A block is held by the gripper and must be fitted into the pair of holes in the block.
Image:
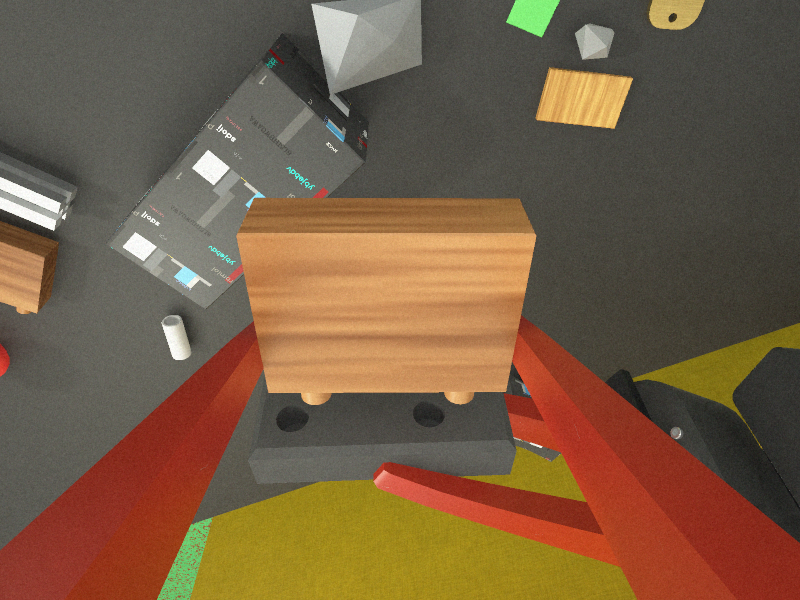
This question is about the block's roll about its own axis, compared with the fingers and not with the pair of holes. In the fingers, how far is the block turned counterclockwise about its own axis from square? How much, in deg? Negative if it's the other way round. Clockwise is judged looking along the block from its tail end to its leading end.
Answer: -1
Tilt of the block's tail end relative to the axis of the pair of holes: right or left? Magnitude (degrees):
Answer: Right, 1°
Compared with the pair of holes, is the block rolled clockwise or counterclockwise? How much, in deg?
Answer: Clockwise, 1°
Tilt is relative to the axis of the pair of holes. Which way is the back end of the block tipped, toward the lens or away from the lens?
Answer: Away from the lens
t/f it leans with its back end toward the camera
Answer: false
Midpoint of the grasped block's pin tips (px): [387, 394]
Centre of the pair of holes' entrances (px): [360, 415]
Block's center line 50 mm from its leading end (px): [387, 247]
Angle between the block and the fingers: 70°
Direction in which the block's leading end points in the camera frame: [-0.01, 0.80, 0.60]
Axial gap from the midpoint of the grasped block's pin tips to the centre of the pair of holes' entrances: 9.9 mm
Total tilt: 6°
